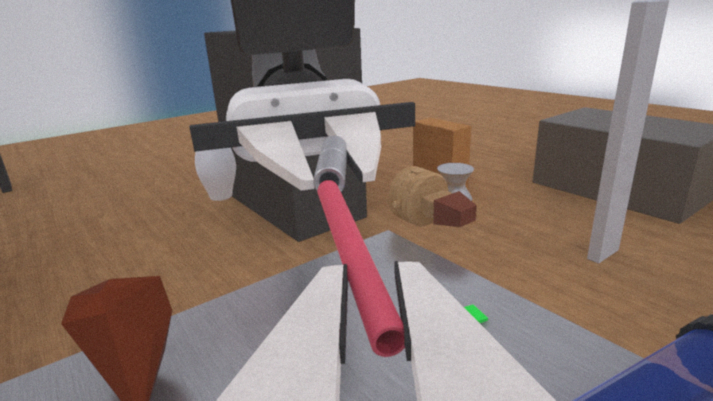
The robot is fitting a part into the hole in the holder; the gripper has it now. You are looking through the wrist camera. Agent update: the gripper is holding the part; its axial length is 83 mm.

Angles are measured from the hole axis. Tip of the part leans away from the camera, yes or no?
Yes
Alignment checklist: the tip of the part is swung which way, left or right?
left
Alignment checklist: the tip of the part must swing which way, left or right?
right
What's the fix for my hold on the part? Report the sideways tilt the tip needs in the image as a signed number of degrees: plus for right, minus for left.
11°
